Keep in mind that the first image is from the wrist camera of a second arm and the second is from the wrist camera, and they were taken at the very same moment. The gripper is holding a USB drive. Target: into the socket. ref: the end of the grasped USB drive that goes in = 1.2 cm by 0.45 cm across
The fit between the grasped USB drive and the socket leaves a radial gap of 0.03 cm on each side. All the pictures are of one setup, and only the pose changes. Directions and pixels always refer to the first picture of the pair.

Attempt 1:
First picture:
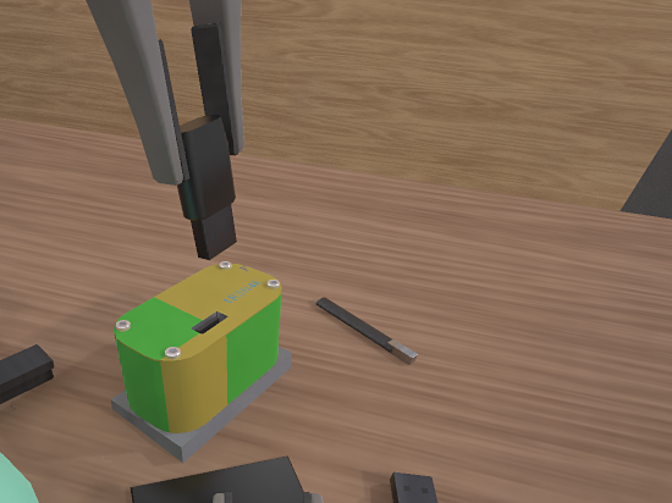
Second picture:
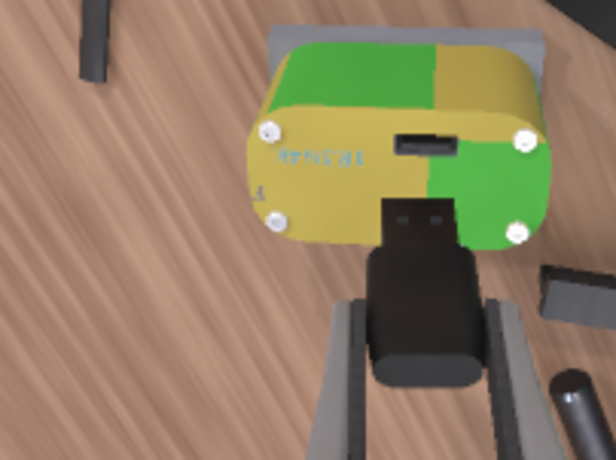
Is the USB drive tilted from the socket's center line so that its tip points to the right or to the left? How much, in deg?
8° right
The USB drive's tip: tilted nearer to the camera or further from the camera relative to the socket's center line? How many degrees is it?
1° nearer
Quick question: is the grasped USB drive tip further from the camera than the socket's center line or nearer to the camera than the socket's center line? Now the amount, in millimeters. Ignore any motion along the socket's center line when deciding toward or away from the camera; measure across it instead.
2 mm nearer
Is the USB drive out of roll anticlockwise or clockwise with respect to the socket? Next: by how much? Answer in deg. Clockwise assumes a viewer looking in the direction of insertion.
0°
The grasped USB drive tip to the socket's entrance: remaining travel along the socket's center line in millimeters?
25 mm

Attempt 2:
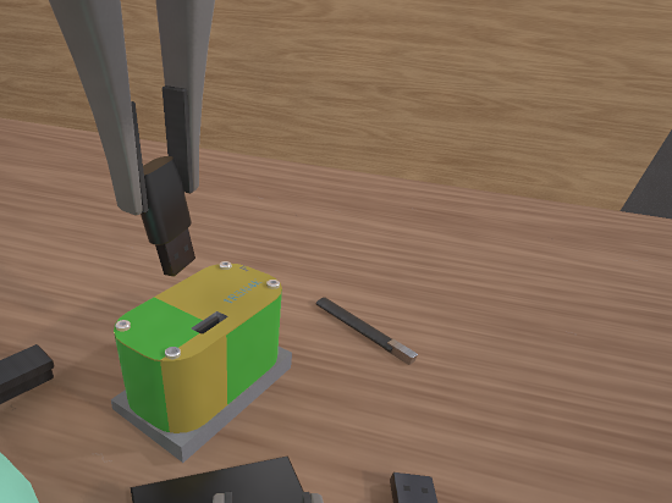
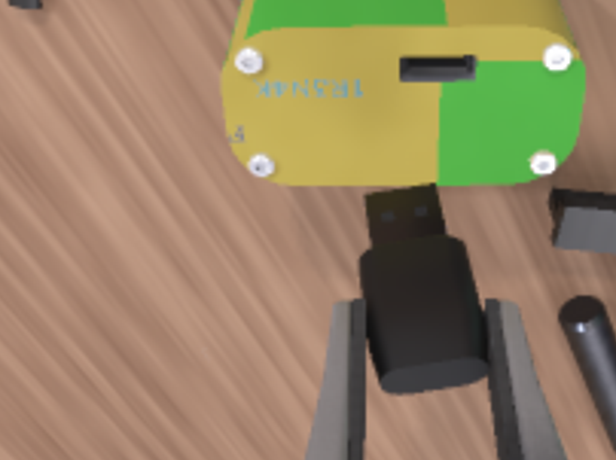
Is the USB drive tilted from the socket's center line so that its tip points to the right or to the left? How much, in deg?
9° right
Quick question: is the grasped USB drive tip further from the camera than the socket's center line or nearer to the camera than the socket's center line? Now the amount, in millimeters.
17 mm further
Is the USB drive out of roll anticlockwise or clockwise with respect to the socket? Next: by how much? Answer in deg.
6° anticlockwise
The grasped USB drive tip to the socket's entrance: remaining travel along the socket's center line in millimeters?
11 mm
